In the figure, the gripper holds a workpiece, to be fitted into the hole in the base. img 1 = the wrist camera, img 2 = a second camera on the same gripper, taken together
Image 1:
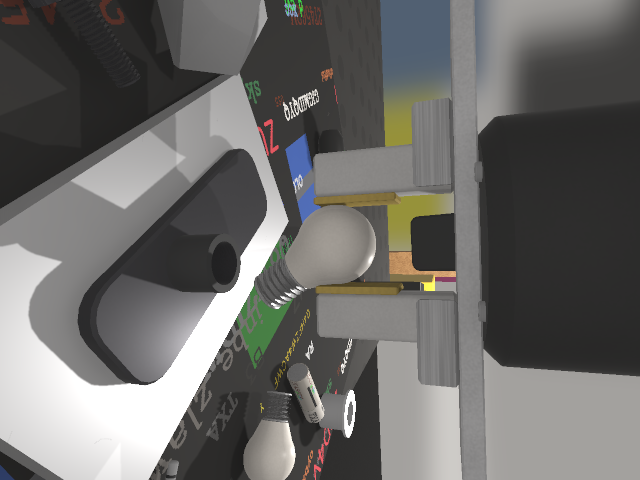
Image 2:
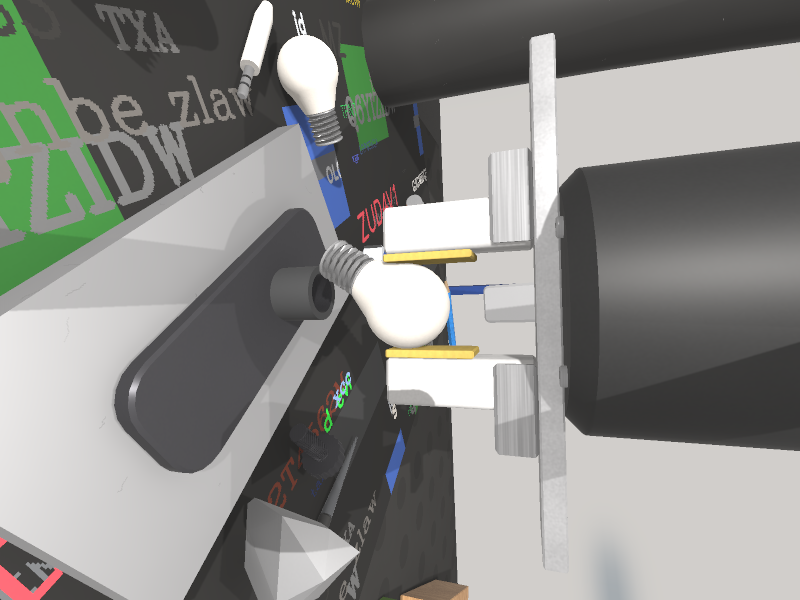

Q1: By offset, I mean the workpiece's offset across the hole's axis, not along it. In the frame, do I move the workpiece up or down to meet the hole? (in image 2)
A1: down
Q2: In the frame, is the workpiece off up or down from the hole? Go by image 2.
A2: up
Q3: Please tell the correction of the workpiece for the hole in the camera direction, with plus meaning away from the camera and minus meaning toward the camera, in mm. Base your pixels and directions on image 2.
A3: +9.1 mm
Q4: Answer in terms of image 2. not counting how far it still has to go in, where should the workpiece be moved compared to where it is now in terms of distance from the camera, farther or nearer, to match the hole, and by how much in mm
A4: farther, 9.1 mm
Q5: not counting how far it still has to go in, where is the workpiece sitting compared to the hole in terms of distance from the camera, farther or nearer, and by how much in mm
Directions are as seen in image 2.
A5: nearer, 9.1 mm
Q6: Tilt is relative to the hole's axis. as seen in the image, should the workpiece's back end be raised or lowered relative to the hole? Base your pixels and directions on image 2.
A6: it should be raised.
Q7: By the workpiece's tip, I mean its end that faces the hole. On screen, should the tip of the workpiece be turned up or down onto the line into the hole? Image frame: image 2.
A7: down
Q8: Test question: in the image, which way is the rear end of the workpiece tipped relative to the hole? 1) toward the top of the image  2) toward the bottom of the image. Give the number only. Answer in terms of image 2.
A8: 2
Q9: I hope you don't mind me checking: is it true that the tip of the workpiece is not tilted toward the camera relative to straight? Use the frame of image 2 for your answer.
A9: Yes
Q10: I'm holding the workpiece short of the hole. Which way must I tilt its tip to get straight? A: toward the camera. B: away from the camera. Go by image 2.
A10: A
